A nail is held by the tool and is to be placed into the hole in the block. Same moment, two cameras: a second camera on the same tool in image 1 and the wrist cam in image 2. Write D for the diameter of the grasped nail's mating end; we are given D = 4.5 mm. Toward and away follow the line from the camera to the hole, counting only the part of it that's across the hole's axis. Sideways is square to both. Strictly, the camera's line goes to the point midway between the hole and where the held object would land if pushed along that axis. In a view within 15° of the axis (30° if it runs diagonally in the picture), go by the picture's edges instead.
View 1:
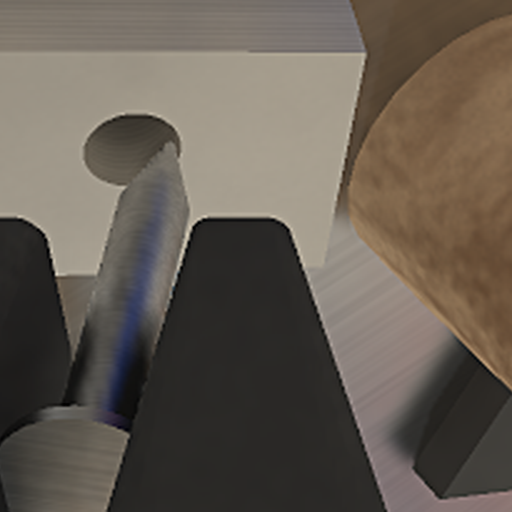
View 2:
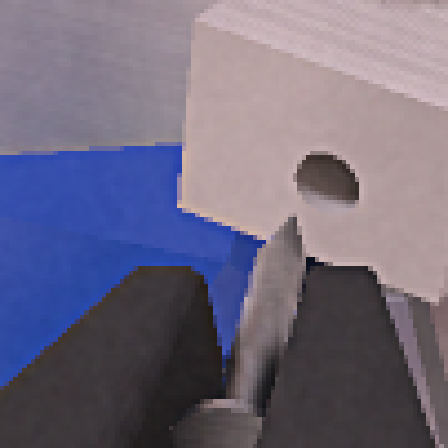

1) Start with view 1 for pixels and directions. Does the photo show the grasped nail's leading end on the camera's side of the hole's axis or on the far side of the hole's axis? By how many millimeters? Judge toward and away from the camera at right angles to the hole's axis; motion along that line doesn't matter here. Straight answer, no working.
Camera's side, 2.4 mm

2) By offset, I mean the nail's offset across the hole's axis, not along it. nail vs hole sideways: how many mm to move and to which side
2.5 mm, left

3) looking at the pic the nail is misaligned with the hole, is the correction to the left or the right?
to the left

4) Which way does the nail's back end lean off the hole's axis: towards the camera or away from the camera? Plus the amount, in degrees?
Towards, 9°

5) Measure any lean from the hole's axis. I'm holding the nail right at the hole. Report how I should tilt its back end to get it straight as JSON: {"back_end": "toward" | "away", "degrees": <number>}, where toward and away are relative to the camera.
{"back_end": "away", "degrees": 9}

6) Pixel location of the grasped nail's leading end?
(170, 146)

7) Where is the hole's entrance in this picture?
(132, 150)

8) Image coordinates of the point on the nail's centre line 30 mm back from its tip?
(88, 463)

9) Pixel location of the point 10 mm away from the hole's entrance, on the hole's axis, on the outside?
(154, 255)

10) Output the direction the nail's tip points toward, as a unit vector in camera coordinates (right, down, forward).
[0.00, -0.66, 0.75]

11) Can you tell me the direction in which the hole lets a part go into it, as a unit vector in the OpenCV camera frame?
[-0.28, -0.74, 0.62]

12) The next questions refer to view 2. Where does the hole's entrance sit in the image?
(327, 184)

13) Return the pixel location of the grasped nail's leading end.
(292, 217)

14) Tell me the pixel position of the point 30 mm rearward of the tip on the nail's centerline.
(235, 439)

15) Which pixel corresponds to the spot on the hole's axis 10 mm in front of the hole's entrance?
(280, 231)

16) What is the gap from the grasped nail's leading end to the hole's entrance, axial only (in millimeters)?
2.9 mm

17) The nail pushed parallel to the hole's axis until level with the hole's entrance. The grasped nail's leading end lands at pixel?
(306, 204)

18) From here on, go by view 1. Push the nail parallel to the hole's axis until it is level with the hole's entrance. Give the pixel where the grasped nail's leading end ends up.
(163, 117)

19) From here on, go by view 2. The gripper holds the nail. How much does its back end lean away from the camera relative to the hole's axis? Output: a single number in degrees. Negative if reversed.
-5

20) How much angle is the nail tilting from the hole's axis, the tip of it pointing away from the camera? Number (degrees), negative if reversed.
5
